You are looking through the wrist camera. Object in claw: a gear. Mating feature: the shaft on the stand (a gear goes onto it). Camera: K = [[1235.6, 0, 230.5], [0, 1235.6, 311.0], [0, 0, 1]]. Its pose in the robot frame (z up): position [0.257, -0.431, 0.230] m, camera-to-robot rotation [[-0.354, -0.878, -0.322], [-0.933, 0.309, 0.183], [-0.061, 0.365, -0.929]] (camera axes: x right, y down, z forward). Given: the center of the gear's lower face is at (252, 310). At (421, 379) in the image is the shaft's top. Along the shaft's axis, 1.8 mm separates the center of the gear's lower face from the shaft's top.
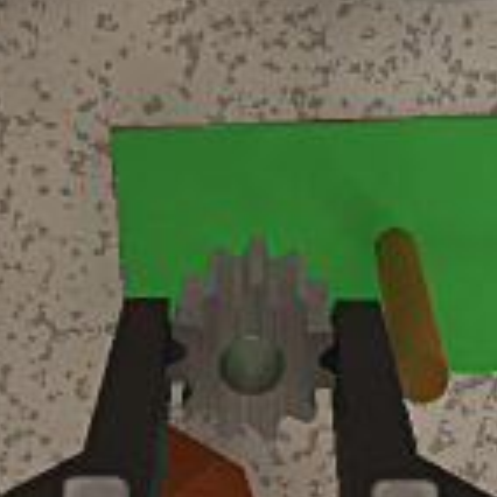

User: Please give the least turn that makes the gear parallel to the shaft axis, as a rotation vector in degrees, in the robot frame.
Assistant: [-2, 2, 0]
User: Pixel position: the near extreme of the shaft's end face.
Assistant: (420, 353)
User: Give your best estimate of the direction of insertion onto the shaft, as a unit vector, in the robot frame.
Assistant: [0.00, 0.00, -1.00]
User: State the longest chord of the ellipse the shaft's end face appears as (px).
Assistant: 56
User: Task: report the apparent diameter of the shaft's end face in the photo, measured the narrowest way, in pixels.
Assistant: 50
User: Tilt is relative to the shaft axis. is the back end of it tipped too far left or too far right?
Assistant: right
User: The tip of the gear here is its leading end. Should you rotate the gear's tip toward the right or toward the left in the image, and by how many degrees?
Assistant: Toward the right, 2°
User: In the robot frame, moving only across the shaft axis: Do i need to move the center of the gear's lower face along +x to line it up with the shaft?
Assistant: no
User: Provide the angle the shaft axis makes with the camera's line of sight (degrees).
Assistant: 25
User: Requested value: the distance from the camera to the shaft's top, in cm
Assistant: 18.3 cm
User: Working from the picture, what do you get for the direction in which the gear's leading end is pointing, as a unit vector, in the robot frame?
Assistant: [0.03, 0.03, -1.00]
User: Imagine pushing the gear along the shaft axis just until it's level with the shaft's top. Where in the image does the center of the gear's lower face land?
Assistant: (252, 305)
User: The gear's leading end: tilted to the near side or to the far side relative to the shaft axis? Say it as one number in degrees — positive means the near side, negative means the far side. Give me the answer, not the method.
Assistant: 1
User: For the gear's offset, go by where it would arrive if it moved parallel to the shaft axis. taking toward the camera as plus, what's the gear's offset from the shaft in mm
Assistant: +12.8 mm
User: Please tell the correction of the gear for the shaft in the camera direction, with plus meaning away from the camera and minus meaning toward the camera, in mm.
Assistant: +12.8 mm
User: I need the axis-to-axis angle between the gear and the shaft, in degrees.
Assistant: 3
